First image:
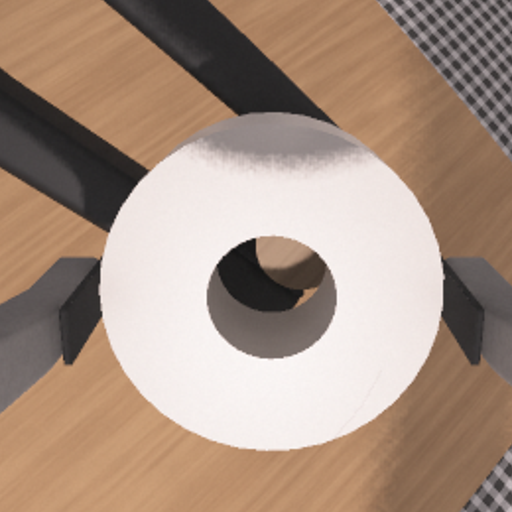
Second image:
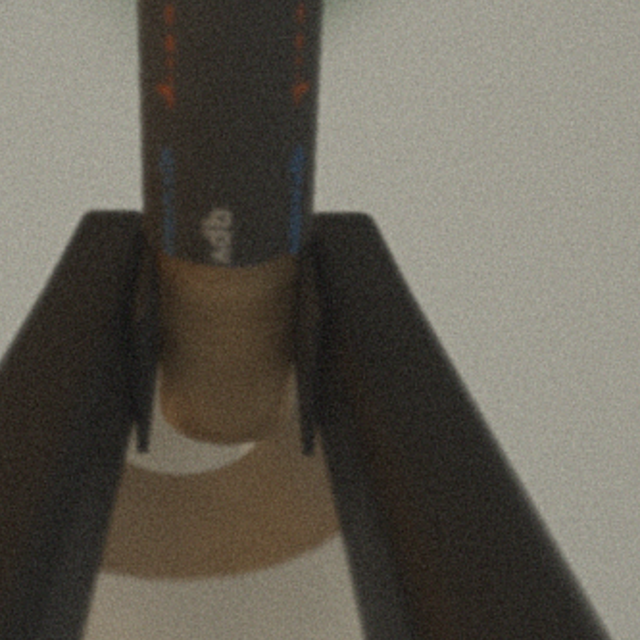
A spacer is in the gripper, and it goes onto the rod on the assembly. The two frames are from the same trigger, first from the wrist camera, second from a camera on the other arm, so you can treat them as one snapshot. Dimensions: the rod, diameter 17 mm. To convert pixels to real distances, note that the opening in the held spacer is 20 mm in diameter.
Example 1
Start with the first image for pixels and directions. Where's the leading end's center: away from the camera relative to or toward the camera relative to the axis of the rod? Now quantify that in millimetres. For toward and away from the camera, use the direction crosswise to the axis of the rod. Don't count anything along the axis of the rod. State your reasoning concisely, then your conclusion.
The first image: leading end at (271, 260), rod at (302, 245)
The second image: leading end at (182, 421), rod at (225, 403)
Let g be the gap along the axis, d the offset away from the first image's camera, and s the offset to the right in the first image
s ≈ -5.8 mm
In the first image it looks 1.8 mm out along the axis: 0.26 g + 0.96 d + 0.08 s = 1.8
In the second image it looks 2.3 mm out along the axis: 0.81 g - 0.4 d - 0.44 s = 2.3
Solving: g = 0.8 mm, d = 2.2 mm
Answer: 2.2 mm away
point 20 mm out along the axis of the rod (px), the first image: (307, 278)
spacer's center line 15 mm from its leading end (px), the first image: (271, 285)
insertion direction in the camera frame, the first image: [0.00, -0.23, 0.97]
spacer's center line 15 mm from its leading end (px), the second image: (183, 513)
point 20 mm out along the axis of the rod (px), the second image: (224, 524)
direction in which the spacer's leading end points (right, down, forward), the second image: [0.00, -0.91, -0.41]
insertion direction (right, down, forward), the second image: [0.00, -0.91, -0.41]
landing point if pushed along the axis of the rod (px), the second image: (182, 416)
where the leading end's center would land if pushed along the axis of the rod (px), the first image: (271, 259)

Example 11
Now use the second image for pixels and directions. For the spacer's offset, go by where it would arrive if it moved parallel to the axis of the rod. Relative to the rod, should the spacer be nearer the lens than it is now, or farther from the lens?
Farther

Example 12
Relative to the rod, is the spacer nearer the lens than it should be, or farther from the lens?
Nearer
